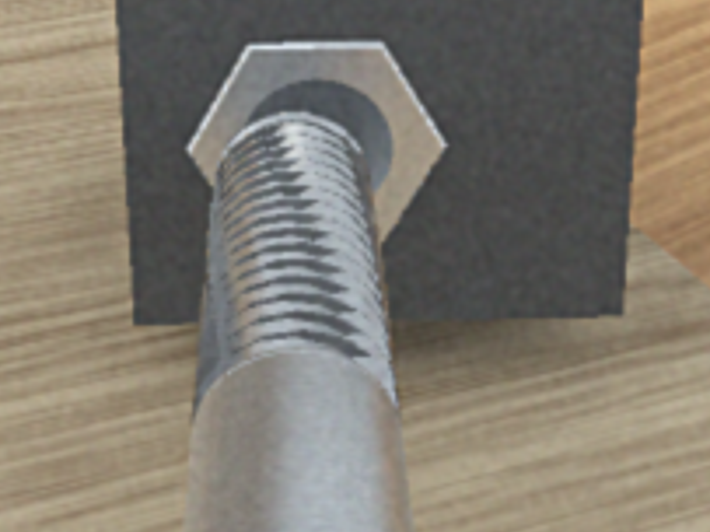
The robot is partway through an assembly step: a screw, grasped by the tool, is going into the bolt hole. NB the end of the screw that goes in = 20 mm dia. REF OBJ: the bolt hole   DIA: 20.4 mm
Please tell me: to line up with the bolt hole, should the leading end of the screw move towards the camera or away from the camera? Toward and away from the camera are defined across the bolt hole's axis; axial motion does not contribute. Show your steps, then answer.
Tip at (292, 180), bolt hole at (316, 149)
Gap along the axis ≈ 11.4 mm
Pushed straight in, it lands at (291, 140)
Its miss has a component of 10.1 px towards the camera
Scale that way ≈ 6.82 px/mm
Offset = 10.1 / 6.82 = 1.5 mm
So: Away
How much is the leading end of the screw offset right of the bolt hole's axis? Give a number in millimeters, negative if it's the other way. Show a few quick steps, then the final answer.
Tip at (292, 180), bolt hole at (316, 149)
Gap along the axis ≈ 11.4 mm
Pushed straight in, it lands at (291, 140)
Its miss has a component of 24.6 px left
Scale that way ≈ 7.52 px/mm
Offset = 24.6 / 7.52 = 3.3 mm
So: -3.3
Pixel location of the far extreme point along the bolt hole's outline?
(318, 218)
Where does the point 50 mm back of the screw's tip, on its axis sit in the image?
(296, 430)
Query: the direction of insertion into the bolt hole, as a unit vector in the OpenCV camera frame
[0.00, -0.32, 0.95]
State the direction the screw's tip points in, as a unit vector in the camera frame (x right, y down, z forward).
[0.00, -0.32, 0.95]
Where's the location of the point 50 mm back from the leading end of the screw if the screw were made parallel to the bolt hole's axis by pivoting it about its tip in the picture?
(296, 430)
